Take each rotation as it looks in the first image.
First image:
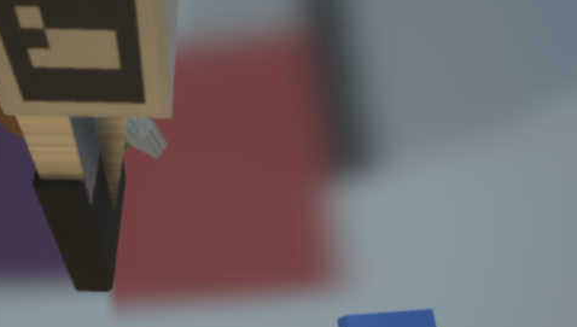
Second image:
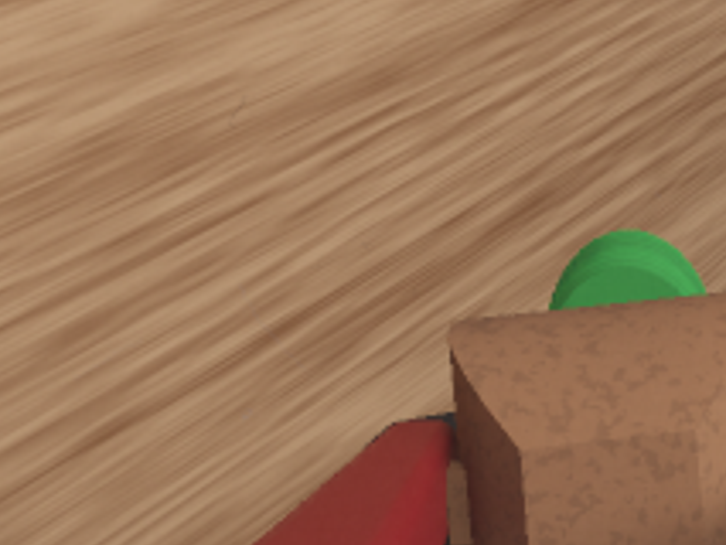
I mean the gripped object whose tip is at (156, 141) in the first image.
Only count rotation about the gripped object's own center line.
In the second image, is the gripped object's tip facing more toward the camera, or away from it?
Away
